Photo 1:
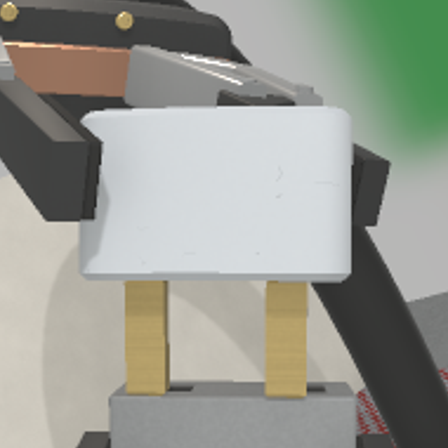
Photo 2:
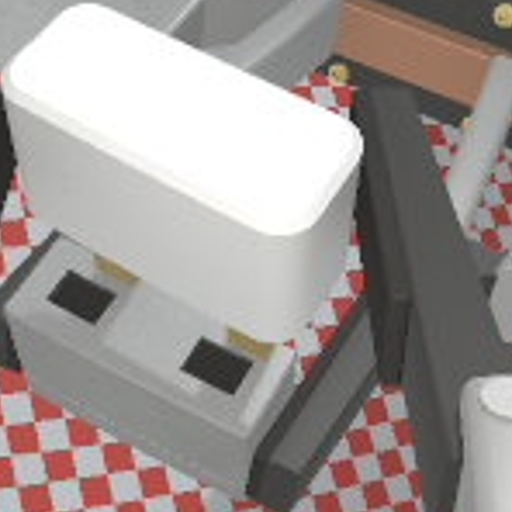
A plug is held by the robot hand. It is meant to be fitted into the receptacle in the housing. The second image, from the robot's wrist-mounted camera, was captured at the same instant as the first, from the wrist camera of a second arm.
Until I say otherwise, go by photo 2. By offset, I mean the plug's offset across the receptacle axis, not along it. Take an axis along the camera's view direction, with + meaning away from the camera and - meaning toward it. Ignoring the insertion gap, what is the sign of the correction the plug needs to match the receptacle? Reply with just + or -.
-
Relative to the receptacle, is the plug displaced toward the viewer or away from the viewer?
Away from the viewer
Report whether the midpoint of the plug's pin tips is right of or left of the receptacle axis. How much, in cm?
Right, 0.56 cm
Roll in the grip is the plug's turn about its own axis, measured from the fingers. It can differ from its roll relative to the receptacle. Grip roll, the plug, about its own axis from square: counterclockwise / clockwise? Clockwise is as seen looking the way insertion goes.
Clockwise
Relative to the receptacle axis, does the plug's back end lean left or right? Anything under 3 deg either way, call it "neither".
neither
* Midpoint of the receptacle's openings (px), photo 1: (234, 388)
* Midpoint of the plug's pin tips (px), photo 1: (216, 394)
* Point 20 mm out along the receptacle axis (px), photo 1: (233, 267)
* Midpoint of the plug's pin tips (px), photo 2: (185, 304)
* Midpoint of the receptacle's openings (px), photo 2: (147, 331)
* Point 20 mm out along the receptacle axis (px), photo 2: (139, 253)
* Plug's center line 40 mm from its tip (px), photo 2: (176, 125)
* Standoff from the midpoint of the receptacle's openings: 0.02 cm
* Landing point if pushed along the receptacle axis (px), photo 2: (185, 305)
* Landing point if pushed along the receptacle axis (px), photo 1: (216, 395)
